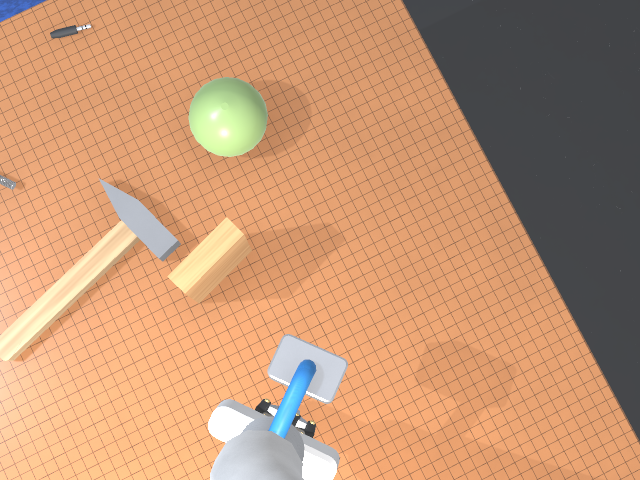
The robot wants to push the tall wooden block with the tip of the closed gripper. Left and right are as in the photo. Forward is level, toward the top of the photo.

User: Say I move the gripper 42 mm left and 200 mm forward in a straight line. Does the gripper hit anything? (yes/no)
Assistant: yes
